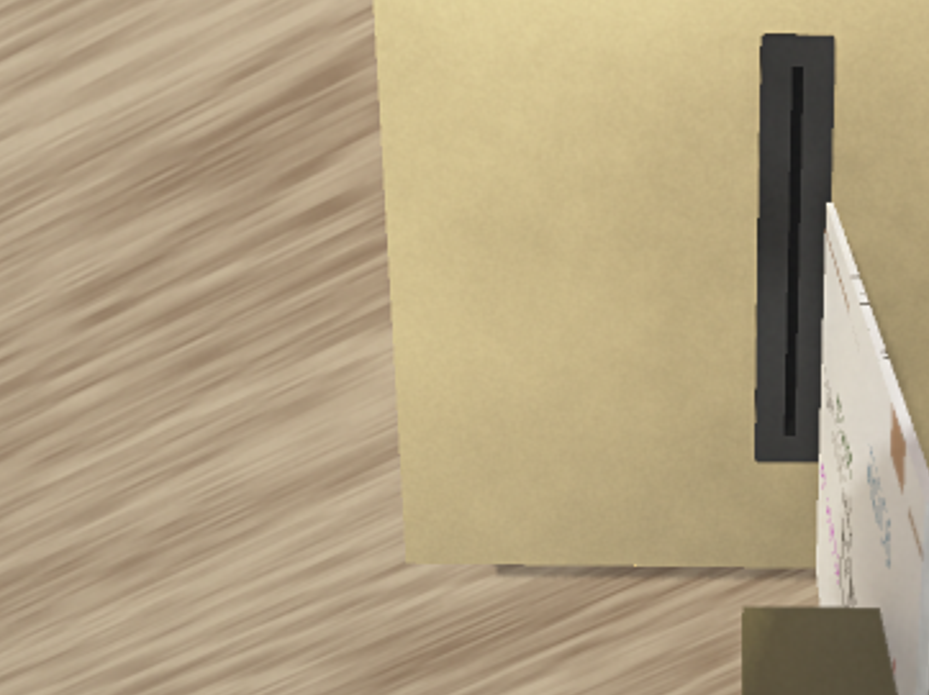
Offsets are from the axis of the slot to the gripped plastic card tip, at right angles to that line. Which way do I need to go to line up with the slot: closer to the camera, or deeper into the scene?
Closer to the camera.
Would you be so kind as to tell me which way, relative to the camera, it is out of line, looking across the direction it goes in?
Away from the camera
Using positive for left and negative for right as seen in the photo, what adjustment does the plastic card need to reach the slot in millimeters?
+0.9 mm
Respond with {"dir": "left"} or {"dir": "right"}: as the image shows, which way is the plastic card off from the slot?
{"dir": "right"}
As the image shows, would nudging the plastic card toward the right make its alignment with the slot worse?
Yes
